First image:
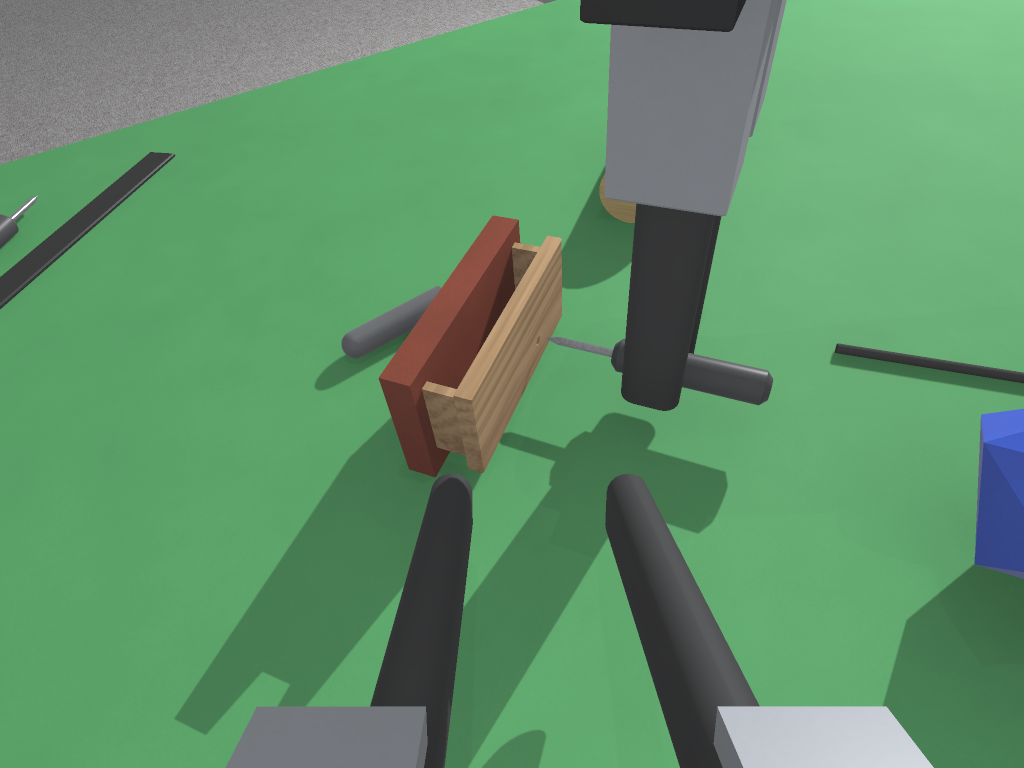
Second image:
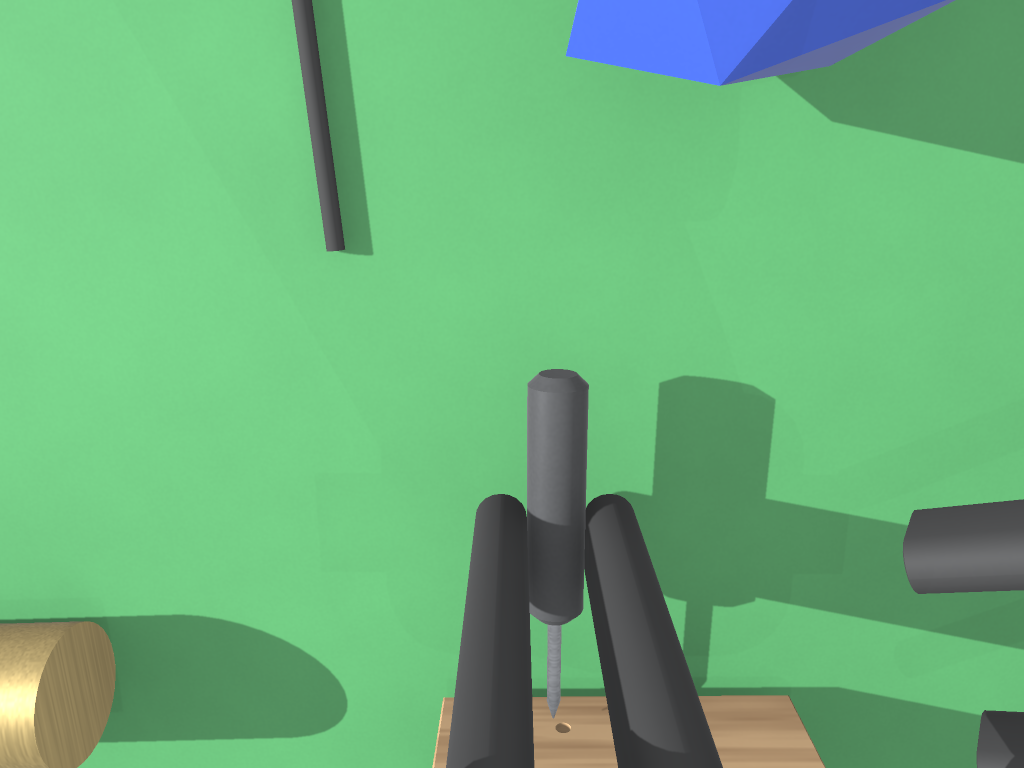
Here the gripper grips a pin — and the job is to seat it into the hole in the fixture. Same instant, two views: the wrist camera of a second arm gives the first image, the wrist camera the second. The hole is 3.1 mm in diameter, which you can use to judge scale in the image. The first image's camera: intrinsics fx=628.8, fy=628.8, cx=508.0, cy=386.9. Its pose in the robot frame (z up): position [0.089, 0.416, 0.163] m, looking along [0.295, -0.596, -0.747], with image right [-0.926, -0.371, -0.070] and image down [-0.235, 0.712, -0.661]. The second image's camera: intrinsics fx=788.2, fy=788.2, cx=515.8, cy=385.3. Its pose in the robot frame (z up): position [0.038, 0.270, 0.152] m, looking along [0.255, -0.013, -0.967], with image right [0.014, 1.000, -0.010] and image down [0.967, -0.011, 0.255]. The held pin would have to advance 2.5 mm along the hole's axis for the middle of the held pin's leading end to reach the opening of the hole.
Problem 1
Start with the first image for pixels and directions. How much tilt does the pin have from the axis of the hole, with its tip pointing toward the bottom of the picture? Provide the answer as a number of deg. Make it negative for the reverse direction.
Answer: 0
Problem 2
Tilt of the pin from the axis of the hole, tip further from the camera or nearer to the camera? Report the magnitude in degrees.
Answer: Further, 1°
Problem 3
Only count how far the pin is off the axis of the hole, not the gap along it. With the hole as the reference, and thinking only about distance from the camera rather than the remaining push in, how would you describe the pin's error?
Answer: Further from the camera than the target
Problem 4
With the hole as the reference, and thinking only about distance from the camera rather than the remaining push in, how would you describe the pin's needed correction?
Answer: Closer to the camera
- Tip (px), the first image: x=547, y=338
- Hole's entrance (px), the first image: x=538, y=340
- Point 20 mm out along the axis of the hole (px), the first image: x=596, y=354
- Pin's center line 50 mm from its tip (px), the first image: x=699, y=373
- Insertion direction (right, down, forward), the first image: [-0.93, -0.24, 0.30]
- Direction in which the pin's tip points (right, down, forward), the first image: [-0.92, -0.24, 0.31]
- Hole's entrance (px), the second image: x=563, y=727
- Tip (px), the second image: x=553, y=717
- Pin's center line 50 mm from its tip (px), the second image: x=556, y=484
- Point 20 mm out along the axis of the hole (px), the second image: x=563, y=639
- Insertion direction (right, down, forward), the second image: [0.01, 0.97, 0.25]
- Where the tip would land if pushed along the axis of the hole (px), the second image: x=553, y=728
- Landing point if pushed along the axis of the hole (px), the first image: x=540, y=336
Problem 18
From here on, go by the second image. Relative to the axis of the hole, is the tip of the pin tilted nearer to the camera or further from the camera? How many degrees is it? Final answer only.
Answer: 0°
